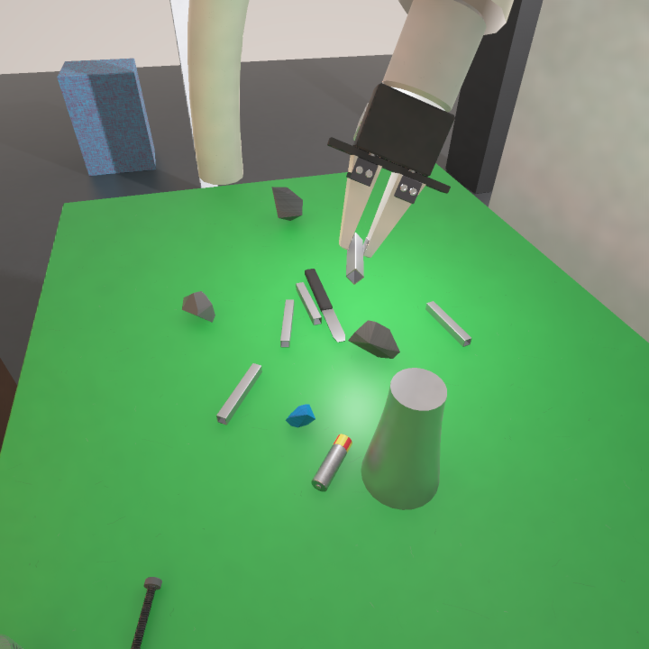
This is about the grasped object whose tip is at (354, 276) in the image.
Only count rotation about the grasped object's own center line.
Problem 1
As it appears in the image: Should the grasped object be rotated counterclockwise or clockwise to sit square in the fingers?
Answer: counterclockwise
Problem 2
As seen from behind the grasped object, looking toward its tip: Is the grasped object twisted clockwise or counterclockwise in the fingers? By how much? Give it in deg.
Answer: counterclockwise, 26°
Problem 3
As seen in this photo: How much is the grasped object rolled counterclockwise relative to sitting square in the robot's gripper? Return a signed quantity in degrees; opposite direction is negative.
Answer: -26
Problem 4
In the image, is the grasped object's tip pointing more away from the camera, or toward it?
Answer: toward
